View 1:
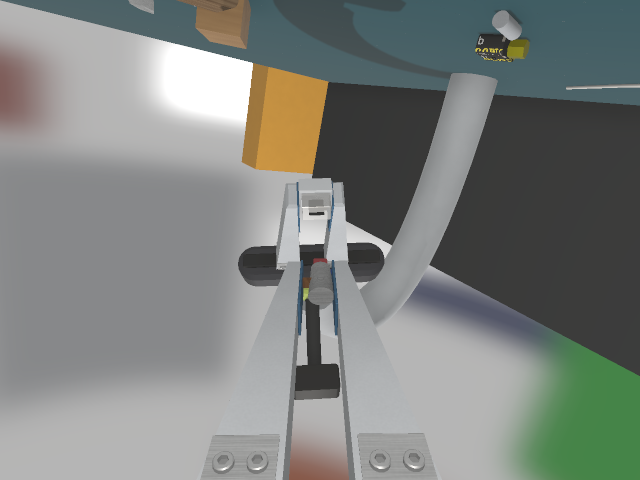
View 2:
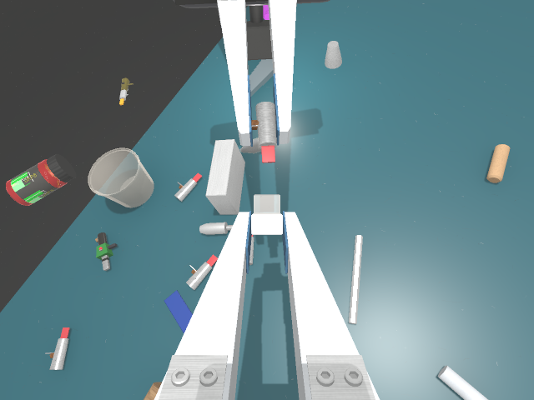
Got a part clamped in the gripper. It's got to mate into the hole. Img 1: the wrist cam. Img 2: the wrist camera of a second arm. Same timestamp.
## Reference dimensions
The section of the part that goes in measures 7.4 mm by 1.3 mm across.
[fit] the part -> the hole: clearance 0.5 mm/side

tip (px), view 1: (320, 259)
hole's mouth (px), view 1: (316, 213)
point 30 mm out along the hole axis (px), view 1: (320, 255)
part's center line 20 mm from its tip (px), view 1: (320, 277)
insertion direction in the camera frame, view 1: [-0.06, -0.72, 0.69]
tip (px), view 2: (268, 162)
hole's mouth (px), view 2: (267, 194)
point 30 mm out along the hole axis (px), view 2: (267, 145)
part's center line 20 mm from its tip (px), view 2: (267, 132)
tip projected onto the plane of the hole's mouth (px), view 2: (268, 194)
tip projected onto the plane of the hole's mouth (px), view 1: (318, 235)

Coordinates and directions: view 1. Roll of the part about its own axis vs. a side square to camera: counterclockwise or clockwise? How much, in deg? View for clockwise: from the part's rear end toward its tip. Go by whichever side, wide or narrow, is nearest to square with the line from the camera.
1° clockwise

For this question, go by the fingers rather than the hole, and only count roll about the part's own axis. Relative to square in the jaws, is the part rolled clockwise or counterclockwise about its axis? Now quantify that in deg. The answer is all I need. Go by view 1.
0°

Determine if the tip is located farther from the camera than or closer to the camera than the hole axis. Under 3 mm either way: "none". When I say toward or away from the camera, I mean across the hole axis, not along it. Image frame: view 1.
farther

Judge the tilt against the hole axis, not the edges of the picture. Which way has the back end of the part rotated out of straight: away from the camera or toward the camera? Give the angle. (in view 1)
Toward the camera, 23°

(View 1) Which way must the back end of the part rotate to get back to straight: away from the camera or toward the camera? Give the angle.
Away from the camera, 23°

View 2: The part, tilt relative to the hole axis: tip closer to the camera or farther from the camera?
closer

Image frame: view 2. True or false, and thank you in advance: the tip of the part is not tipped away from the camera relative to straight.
True
